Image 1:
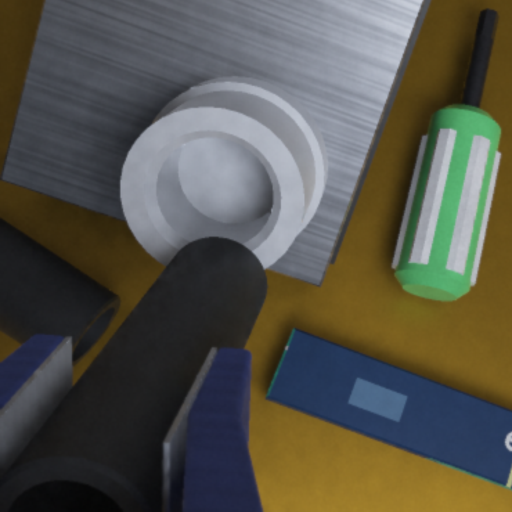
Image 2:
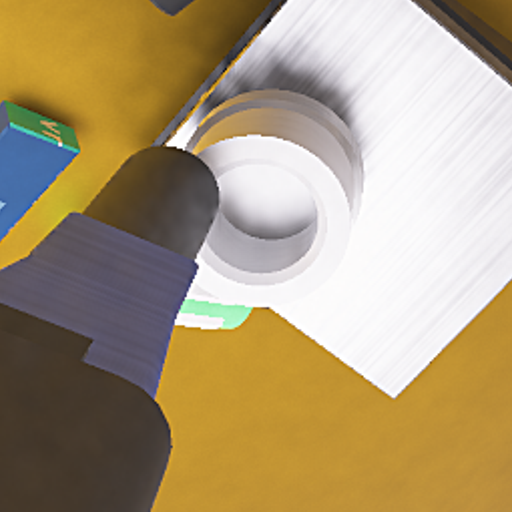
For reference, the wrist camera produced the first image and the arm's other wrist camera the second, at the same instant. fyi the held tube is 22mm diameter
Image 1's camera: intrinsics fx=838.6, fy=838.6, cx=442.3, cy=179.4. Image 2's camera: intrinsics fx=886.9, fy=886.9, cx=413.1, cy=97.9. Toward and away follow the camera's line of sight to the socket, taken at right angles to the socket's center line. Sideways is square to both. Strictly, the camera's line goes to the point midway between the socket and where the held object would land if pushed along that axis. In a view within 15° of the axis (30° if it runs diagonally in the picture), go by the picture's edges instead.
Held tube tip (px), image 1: (217,283)
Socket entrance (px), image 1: (212,197)
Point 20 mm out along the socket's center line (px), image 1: (187,227)
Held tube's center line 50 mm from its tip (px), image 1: (145,404)
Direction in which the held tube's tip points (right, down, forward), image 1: [-0.02, -0.28, 0.96]
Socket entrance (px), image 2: (257,223)
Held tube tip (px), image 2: (166,195)
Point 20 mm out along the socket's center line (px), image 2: (242,267)
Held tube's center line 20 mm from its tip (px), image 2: (140,236)
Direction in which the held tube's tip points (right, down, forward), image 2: [-0.02, -0.28, 0.96]
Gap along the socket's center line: 1.1 mm
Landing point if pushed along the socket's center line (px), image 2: (167,193)
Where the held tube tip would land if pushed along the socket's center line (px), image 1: (218,281)
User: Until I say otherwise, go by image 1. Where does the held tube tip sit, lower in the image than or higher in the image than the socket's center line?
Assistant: Lower
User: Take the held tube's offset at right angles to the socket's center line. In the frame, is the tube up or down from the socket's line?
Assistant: It's down from the line in the frame.
